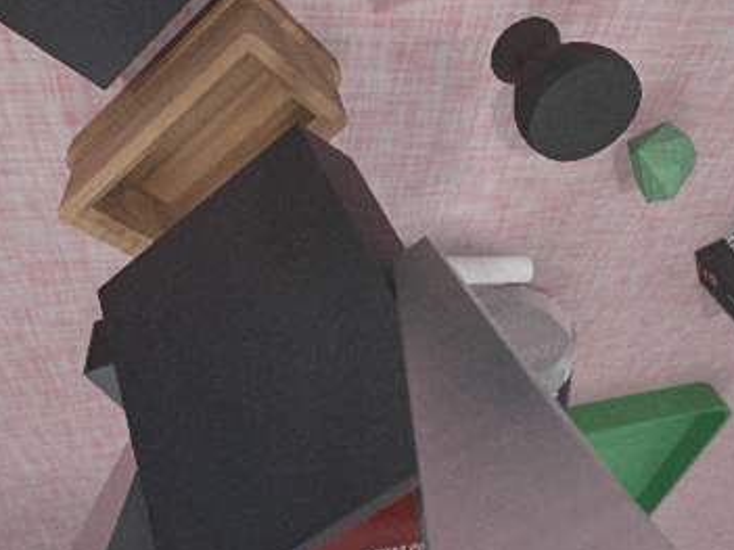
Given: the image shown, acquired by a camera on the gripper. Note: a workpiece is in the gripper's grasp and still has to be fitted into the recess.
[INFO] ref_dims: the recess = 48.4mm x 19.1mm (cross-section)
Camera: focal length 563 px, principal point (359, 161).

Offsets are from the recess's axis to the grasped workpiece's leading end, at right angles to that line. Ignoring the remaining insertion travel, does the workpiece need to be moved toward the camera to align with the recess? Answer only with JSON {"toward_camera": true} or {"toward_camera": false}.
{"toward_camera": false}
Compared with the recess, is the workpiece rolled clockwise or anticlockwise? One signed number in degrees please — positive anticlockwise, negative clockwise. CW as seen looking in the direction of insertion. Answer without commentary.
-3
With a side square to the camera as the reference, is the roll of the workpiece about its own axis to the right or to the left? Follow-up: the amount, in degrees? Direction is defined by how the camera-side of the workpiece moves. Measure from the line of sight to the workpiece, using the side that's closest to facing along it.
31° left
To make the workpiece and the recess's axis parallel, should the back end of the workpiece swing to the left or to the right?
Left
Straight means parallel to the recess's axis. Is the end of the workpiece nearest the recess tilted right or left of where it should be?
left
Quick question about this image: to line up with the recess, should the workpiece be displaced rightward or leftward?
It should be displaced leftward.
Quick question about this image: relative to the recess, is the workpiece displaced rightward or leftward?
It's displaced rightward.
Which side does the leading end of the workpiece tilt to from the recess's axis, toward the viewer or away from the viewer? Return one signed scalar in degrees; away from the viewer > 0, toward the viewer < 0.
-13
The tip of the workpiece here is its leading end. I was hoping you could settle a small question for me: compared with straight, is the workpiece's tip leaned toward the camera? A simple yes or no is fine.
Yes
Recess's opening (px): (202, 168)
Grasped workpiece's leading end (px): (227, 221)
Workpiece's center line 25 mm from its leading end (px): (277, 345)
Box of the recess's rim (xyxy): [89, 64, 318, 253]
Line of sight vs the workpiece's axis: 58°
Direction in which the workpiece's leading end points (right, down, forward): [-0.44, -0.73, 0.53]
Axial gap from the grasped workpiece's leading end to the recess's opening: 19 mm
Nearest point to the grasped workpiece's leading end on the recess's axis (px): (200, 233)
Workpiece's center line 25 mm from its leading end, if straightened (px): (229, 337)
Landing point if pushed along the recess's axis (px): (225, 158)
